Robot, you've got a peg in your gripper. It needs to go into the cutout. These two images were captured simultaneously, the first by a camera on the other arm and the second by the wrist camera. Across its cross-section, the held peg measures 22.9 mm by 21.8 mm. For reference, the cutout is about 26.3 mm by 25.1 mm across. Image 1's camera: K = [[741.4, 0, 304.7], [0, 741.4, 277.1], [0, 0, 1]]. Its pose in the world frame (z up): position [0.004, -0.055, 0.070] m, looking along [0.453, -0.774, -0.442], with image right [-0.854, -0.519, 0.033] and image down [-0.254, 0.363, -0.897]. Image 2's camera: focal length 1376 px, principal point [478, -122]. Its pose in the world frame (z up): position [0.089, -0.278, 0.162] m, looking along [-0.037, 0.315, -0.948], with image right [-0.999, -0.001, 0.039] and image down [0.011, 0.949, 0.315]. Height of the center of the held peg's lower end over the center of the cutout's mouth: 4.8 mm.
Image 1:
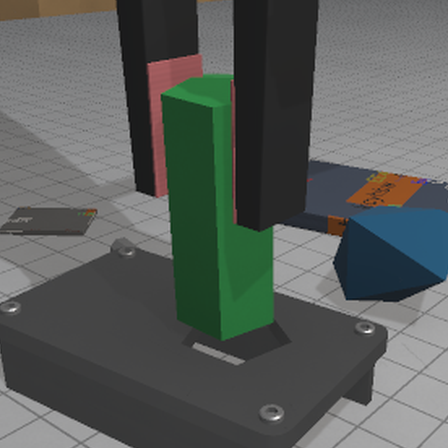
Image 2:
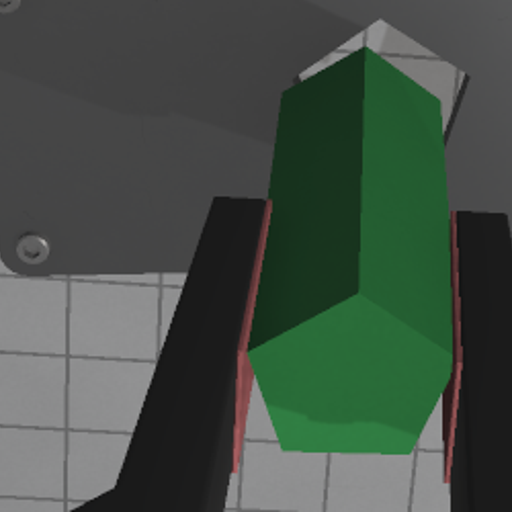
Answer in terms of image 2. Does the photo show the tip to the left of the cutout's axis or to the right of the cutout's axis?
left
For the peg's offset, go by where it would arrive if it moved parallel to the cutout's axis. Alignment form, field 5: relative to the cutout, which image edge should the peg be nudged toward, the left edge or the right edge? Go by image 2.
Right edge
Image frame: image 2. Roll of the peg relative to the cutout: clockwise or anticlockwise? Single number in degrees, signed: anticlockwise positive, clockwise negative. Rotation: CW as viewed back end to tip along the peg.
-5
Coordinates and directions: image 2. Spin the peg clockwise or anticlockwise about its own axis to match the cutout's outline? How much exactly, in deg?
5° anticlockwise
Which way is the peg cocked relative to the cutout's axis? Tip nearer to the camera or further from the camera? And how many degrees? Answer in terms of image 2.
3° nearer
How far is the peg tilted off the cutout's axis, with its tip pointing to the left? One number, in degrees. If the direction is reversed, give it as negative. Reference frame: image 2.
2
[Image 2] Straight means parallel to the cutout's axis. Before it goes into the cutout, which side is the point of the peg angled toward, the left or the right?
It's angled toward the left.
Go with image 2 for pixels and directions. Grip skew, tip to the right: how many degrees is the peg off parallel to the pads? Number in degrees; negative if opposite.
-2
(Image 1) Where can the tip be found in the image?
[226, 312]
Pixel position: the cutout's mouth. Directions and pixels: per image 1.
[236, 333]
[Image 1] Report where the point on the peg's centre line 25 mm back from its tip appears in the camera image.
[223, 219]
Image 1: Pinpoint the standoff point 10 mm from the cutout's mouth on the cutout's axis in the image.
[236, 297]
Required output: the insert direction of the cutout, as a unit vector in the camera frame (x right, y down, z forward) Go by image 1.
[-0.03, 0.90, 0.44]
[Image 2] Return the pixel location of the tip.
[360, 118]
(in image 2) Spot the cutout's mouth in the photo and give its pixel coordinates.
[382, 104]
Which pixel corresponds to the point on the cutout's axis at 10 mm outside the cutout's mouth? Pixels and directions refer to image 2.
[380, 137]
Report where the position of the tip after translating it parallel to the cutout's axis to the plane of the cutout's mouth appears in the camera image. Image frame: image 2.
[361, 103]
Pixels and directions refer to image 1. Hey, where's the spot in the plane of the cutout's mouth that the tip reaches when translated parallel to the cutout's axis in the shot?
[227, 329]
